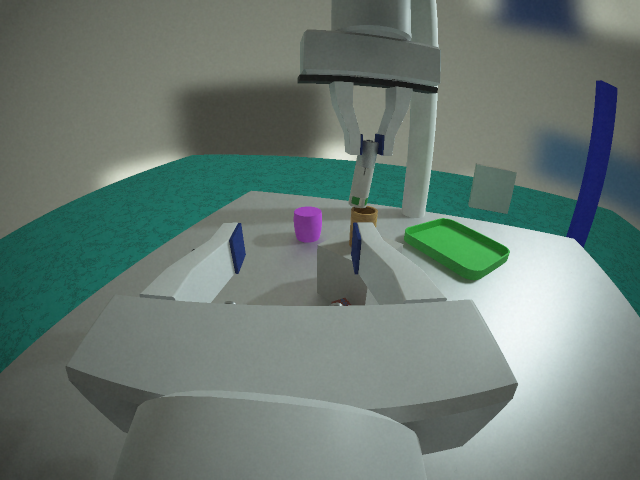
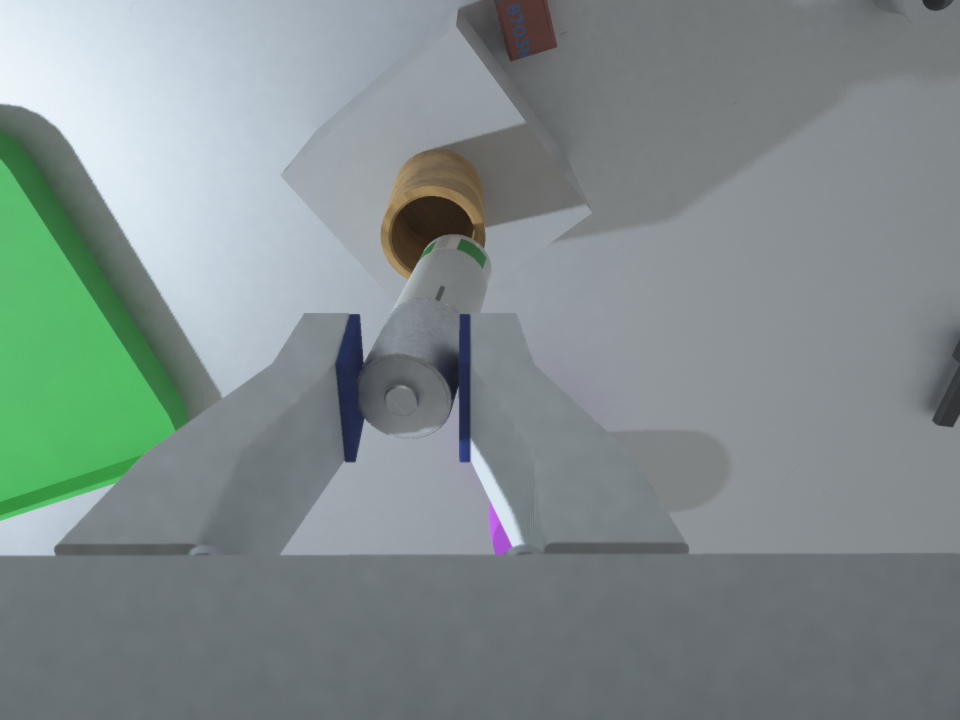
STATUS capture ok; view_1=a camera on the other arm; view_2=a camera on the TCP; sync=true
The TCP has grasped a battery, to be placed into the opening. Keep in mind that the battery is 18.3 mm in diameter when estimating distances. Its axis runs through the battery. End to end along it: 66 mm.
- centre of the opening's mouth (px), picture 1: [364, 209]
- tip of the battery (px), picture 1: [357, 205]
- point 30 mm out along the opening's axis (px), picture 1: [366, 180]
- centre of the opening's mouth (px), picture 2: [433, 237]
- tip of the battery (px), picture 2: [455, 268]
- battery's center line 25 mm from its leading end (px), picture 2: [439, 308]
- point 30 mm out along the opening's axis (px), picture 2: [427, 283]
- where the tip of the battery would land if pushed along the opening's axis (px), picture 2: [456, 264]
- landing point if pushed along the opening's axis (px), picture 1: [356, 207]
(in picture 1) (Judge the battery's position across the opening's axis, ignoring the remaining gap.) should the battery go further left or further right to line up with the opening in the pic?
further right
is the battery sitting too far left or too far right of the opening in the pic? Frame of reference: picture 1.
too far left
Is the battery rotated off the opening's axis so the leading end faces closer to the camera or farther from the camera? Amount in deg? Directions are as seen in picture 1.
2° closer
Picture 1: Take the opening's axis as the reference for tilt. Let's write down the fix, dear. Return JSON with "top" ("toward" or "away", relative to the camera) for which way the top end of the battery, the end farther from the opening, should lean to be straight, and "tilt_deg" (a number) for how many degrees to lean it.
{"top": "toward", "tilt_deg": 2}
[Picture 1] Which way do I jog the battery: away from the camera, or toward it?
toward
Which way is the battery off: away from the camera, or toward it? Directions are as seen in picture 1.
away
